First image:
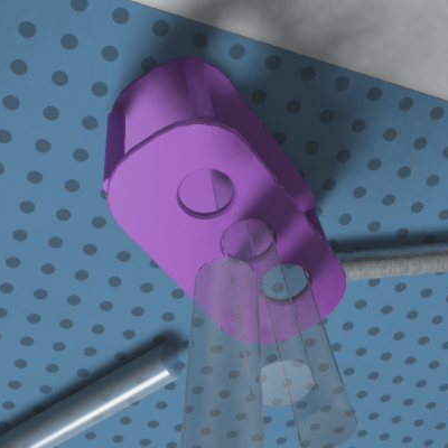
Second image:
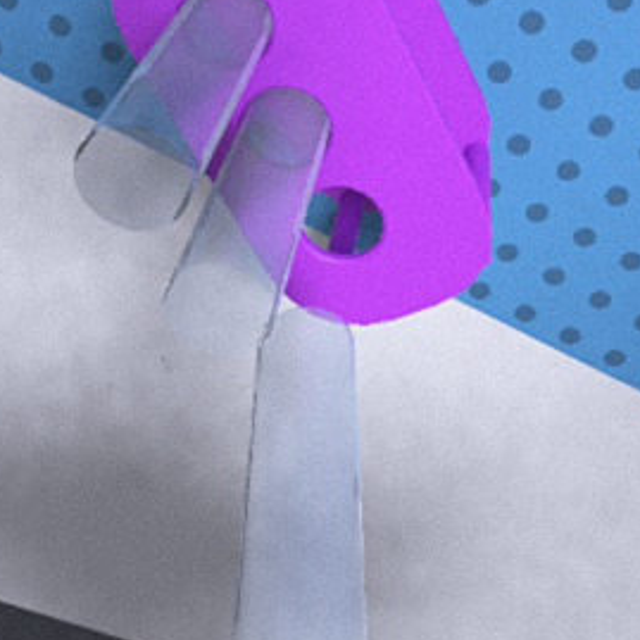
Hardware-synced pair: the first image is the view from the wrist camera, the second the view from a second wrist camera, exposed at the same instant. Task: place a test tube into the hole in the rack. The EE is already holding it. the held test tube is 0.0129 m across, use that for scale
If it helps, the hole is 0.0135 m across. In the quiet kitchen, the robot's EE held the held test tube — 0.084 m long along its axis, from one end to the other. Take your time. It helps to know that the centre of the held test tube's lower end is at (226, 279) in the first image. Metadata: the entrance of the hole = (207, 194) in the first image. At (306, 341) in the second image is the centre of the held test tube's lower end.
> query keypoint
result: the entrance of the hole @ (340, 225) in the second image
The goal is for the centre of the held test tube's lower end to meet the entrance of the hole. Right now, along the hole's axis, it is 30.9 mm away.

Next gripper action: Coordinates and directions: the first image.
Tilt the test tube's tail end 7° right, pivoting on its tip. Shift the test tube 0.9 mm left and 0.9 mm to the near side. Then slide it straight in.
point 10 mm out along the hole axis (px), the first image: (211, 218)
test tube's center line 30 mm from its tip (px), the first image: (223, 396)
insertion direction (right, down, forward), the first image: [-0.13, -0.52, 0.84]
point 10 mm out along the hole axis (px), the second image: (332, 260)
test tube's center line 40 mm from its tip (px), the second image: (300, 598)
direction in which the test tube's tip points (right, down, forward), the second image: [0.00, -0.52, 0.85]
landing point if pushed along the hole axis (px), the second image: (334, 220)
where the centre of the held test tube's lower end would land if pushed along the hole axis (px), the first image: (211, 196)
